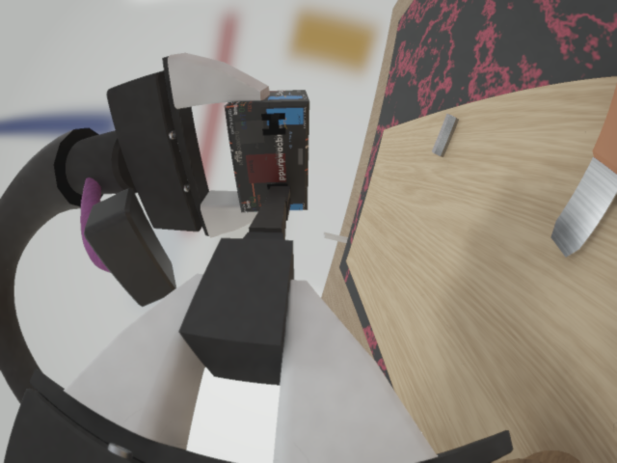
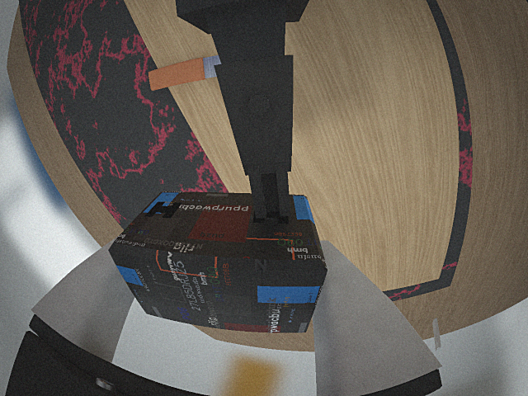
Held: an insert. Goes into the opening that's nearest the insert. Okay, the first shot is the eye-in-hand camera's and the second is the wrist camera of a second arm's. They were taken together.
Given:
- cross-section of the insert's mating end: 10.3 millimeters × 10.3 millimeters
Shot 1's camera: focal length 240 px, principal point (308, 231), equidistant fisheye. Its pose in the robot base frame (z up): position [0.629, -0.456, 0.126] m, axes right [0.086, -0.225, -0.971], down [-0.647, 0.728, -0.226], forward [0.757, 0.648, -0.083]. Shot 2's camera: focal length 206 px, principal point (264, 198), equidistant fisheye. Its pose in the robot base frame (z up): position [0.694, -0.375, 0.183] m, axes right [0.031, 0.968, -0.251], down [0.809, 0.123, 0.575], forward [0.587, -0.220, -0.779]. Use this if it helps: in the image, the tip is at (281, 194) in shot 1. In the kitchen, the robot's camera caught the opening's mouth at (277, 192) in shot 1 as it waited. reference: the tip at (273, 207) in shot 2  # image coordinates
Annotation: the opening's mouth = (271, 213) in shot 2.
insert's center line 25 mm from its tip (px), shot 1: (273, 220)
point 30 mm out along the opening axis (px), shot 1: (275, 230)
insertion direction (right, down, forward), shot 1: [-0.07, -0.67, 0.74]
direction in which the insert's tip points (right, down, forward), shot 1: [0.03, -0.58, 0.82]
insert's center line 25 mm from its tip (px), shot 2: (263, 130)
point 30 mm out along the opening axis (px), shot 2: (273, 114)
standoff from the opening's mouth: 1 mm
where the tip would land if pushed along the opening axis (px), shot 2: (273, 211)
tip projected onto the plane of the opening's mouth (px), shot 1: (281, 193)

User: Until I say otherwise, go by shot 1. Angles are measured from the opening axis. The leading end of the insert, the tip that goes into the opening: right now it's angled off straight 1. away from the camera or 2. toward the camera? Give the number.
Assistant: 1

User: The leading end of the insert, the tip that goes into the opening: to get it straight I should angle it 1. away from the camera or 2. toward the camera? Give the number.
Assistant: 2

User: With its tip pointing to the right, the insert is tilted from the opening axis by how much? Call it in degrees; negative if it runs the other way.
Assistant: 6

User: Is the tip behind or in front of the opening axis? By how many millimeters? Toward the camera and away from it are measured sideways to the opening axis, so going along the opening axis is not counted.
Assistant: 0 mm

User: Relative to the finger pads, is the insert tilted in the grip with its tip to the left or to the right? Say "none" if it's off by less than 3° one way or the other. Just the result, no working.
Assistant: none

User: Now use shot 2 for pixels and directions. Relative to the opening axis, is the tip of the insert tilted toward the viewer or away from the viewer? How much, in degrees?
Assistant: 6° away

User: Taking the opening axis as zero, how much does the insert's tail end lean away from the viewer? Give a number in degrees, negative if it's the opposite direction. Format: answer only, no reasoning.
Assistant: -6

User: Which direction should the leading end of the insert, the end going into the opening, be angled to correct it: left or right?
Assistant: left

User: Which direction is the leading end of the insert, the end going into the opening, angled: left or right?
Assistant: right
